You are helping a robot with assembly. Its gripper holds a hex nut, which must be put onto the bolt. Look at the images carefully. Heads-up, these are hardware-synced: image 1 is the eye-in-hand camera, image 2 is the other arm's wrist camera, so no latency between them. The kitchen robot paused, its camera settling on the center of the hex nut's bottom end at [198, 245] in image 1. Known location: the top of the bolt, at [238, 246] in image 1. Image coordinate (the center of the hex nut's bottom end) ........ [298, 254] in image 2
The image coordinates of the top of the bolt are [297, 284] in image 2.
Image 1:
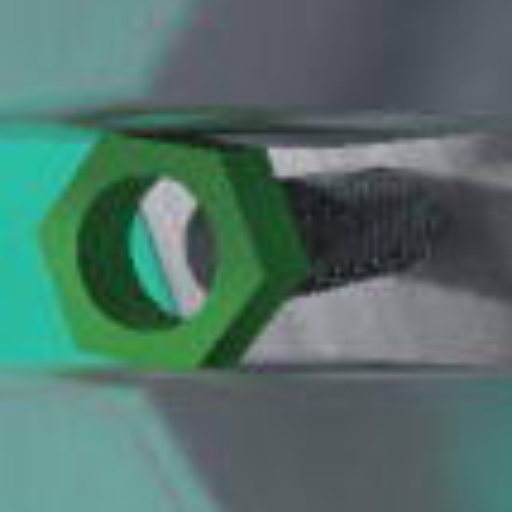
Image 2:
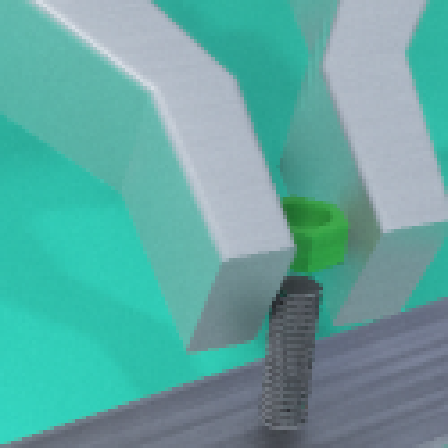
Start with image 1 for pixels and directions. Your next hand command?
It's lined up and straight, so slide it straight on.
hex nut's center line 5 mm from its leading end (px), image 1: [146, 253]
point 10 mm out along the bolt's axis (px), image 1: [138, 264]
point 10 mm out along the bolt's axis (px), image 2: [306, 207]
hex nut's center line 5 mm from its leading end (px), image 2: [302, 215]
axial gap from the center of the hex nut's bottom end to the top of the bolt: 4.1 mm
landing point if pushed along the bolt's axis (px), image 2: [294, 285]
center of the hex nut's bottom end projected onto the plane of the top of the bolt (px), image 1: [237, 238]
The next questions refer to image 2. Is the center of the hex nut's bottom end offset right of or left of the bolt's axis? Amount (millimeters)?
left, 0.3 mm
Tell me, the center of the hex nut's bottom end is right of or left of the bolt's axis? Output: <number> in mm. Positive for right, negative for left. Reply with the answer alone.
-0.3
